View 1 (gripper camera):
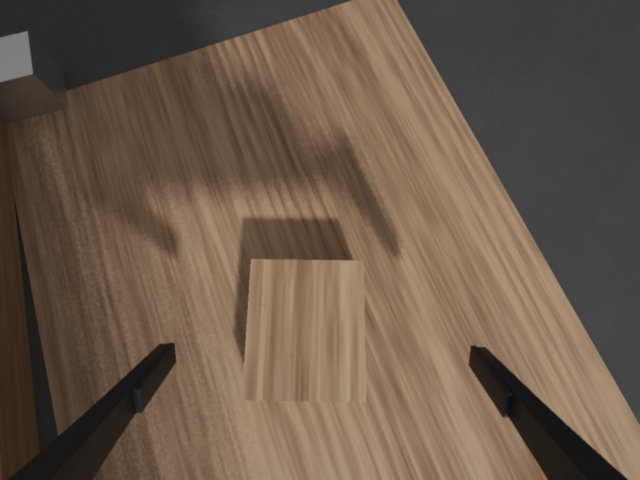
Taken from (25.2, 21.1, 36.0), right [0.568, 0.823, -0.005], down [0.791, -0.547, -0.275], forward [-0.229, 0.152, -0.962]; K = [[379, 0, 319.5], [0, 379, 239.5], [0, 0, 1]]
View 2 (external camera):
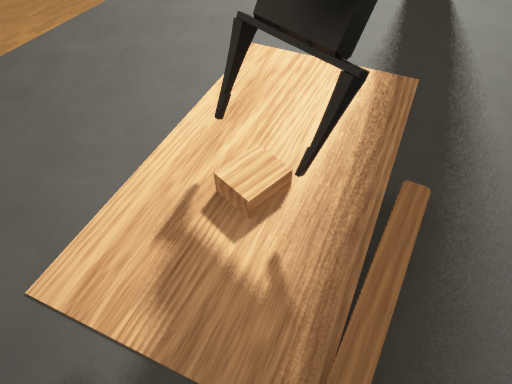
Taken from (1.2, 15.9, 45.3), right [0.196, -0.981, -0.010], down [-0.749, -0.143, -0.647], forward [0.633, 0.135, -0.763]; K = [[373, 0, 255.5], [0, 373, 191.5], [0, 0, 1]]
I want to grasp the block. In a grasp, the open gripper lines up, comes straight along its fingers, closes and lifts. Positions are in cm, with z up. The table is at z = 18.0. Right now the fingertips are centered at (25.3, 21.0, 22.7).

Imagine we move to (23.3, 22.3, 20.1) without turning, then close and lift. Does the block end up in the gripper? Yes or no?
Yes
